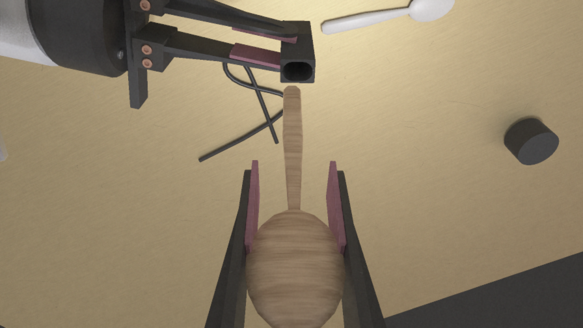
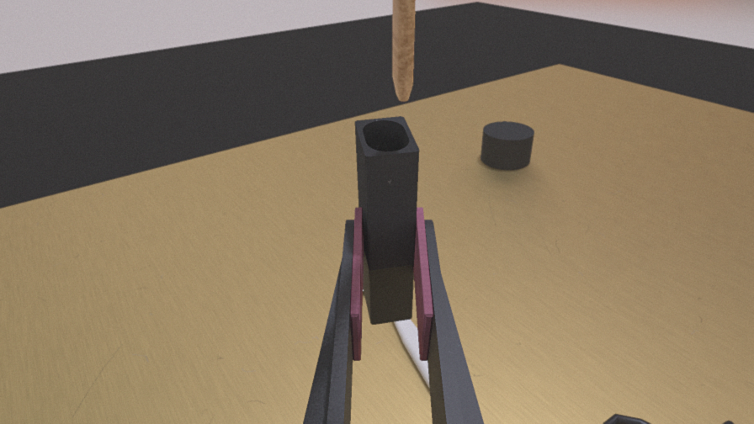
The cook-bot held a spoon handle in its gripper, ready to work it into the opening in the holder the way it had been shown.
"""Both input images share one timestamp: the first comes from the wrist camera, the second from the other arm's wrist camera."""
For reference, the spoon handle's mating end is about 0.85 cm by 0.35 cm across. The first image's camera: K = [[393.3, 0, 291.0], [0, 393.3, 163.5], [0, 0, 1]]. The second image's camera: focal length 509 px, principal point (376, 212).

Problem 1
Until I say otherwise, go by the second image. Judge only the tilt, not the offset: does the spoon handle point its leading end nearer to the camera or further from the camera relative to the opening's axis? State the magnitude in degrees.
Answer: 0.0°
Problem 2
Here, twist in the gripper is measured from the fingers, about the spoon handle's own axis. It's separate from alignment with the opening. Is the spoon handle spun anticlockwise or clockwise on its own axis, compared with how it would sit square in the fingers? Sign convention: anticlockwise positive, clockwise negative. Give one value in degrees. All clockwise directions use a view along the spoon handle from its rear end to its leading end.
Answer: 0.0
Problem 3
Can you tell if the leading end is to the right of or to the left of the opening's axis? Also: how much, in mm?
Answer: Right, 3.8 mm
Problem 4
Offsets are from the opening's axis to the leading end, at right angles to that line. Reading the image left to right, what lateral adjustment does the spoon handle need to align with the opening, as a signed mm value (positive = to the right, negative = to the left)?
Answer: -3.8 mm
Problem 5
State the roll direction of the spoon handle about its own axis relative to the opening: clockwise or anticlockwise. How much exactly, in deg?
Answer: 0.0°
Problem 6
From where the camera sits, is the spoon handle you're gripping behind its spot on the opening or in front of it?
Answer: In front
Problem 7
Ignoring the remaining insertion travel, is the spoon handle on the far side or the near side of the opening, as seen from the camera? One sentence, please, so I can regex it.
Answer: It is on the near side.
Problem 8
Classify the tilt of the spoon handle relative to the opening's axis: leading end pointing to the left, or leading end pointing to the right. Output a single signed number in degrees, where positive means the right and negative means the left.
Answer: 0.0
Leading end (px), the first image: (291, 87)
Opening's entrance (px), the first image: (297, 71)
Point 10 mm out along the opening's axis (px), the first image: (298, 80)
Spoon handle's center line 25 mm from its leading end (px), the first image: (292, 113)
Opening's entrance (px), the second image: (385, 135)
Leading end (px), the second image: (402, 96)
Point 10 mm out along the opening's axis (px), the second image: (385, 97)
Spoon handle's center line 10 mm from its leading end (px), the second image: (402, 53)
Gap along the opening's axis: 11.2 mm
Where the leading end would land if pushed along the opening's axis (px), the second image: (401, 139)
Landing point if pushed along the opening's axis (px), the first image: (291, 77)
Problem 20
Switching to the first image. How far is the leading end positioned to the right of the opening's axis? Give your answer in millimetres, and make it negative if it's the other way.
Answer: -3.1
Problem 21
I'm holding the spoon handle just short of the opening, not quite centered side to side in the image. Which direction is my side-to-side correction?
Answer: Rightward.
